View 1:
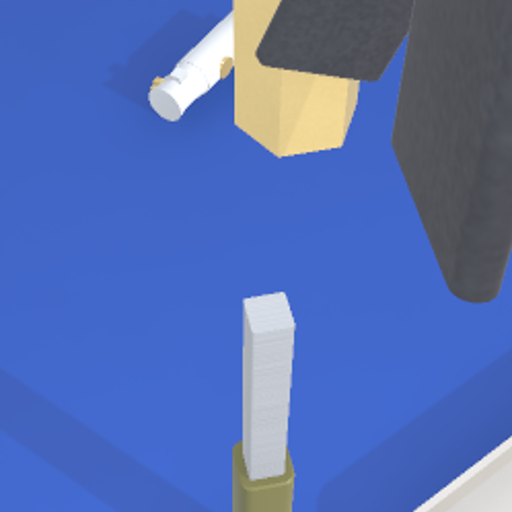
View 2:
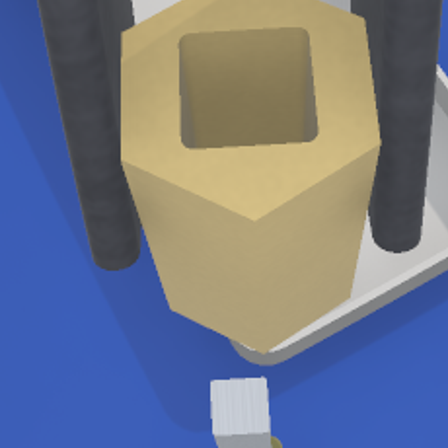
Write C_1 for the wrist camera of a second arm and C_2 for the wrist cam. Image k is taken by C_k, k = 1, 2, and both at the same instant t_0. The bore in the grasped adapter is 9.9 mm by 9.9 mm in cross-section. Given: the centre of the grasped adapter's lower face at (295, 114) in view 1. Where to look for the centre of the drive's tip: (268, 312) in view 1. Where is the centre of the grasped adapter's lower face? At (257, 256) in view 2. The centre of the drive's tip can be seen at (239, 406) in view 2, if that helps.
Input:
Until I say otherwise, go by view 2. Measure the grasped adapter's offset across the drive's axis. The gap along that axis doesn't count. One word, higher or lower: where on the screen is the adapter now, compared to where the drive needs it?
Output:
higher

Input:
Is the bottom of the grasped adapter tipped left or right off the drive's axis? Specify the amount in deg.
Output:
0 degrees

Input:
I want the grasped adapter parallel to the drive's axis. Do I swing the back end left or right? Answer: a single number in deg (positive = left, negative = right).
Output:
0
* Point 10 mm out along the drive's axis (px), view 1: (269, 285)
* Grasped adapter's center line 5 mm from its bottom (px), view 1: (296, 93)
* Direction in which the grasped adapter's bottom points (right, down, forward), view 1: [0.06, 0.66, 0.75]
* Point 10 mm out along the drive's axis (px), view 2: (237, 393)
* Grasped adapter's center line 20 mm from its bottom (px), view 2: (252, 176)
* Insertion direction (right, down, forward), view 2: [-0.01, 0.46, 0.89]
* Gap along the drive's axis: 64.8 mm
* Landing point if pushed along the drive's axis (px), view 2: (266, 392)
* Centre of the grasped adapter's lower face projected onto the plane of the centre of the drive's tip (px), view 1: (283, 327)
